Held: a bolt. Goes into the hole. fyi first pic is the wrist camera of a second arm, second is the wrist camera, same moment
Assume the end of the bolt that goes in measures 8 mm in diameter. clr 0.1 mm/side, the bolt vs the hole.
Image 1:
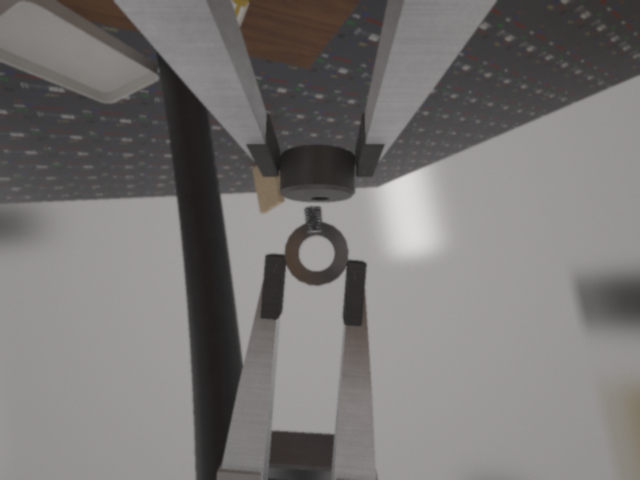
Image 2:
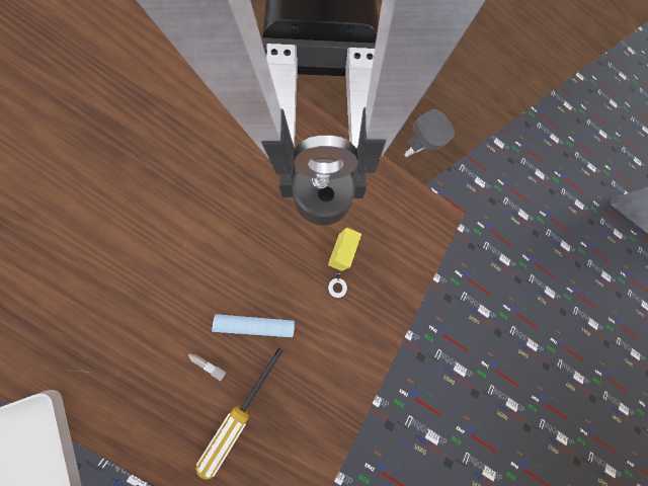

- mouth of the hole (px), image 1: x=320, y=198
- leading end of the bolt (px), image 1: x=312, y=207
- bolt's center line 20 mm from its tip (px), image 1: x=316, y=254
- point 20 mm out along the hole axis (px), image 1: x=320, y=244
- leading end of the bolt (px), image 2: x=320, y=181
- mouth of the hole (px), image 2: x=326, y=194
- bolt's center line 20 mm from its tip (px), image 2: x=326, y=158
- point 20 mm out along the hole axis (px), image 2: x=328, y=176
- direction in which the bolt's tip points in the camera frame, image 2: [-0.15, 0.28, 0.95]
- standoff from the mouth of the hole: 5 mm
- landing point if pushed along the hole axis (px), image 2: x=320, y=185
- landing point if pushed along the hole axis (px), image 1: x=312, y=196
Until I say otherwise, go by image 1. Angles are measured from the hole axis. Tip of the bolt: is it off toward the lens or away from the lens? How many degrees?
Away from the lens, 3°
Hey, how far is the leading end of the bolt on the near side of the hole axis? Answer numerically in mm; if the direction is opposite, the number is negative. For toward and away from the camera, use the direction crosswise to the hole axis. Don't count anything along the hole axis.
4
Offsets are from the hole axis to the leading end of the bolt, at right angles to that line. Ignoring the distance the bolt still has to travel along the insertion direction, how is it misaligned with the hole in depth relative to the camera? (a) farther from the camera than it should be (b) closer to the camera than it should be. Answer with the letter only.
b
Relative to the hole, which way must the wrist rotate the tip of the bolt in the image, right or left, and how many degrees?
Right, 5 degrees
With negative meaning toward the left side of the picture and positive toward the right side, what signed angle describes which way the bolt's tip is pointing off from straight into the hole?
-5°
